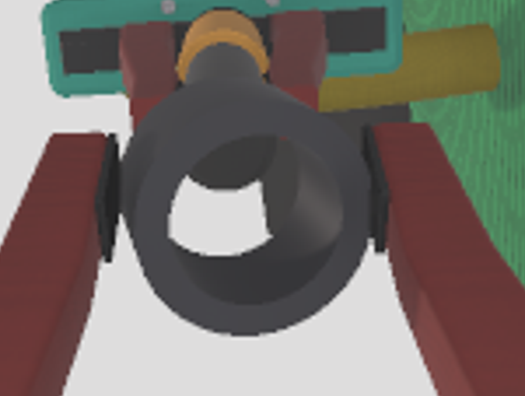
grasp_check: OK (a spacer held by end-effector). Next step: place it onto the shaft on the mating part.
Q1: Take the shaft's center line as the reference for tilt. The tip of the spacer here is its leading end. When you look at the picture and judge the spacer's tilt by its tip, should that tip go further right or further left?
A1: The tip should go further right.
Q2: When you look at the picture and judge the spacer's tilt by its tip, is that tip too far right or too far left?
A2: The tip is too far left.
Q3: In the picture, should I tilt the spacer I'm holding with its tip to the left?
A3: No
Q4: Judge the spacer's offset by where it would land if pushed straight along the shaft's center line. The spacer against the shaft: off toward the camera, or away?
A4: away
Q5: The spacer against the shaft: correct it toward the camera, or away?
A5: toward the camera
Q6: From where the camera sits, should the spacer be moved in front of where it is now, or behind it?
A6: in front
